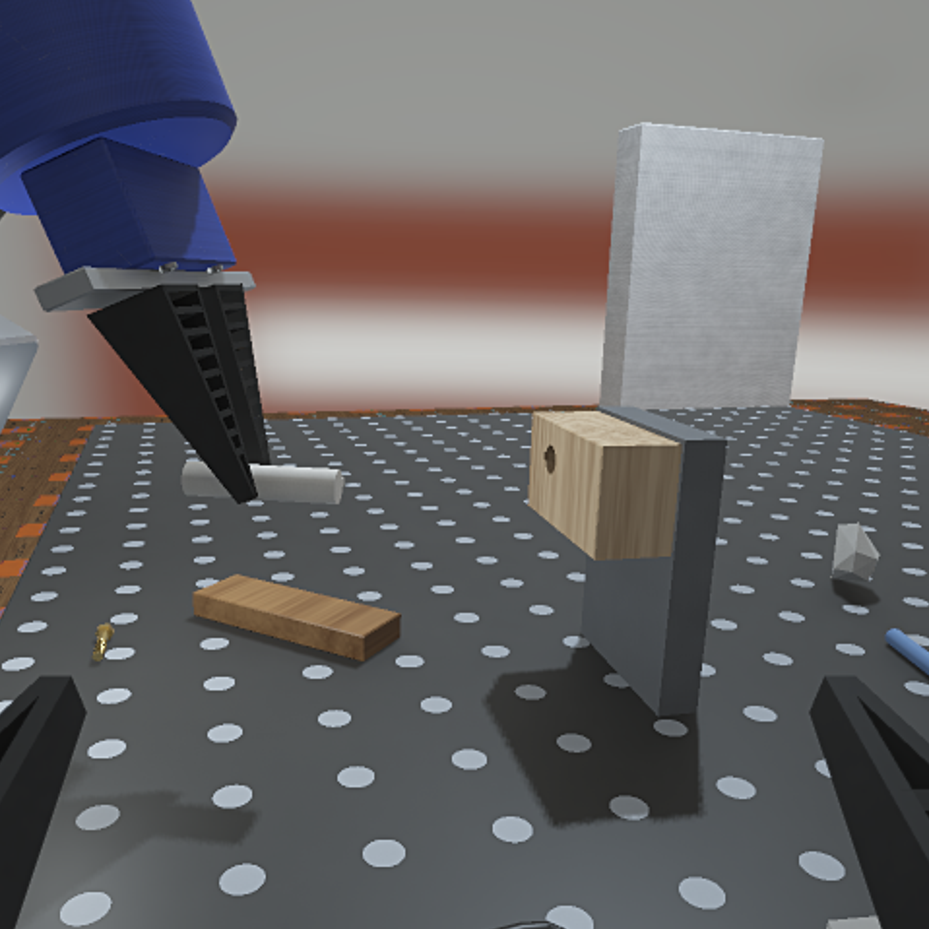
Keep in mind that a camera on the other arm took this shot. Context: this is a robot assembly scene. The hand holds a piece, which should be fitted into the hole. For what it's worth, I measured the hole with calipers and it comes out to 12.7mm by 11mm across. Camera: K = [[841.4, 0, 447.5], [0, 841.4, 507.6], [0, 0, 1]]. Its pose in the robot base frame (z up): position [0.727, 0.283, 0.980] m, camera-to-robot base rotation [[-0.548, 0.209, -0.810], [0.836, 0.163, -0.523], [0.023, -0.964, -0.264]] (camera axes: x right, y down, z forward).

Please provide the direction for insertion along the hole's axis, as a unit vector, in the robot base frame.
[-0.72, 0.69, 0.00]
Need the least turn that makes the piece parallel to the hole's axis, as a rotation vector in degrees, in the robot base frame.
[0, 0, 19]
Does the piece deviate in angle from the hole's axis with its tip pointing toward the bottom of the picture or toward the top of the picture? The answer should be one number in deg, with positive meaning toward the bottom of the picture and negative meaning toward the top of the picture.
5
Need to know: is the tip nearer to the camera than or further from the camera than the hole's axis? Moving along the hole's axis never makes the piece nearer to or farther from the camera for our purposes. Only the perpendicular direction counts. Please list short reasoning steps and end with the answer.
Tip at (338,486), hole at (550,459)
Gap along the axis ≈ 82.2 mm
Pushed straight in, it lands at (589,478)
Its miss has a component of 38.9 px nearer to the camera
Scale that way ≈ 1.04 px/mm
Offset = 38.9 / 1.04 = 37.4 mm
Answer: nearer
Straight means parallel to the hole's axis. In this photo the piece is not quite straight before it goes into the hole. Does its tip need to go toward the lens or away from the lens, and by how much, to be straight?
Away from the lens, 19°
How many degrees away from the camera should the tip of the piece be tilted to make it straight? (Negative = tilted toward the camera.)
19°
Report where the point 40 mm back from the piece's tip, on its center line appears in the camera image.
(212,479)
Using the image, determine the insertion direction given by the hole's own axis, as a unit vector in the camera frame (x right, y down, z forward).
[0.97, -0.04, 0.22]
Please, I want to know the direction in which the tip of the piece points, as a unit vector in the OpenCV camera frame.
[0.99, 0.06, -0.10]
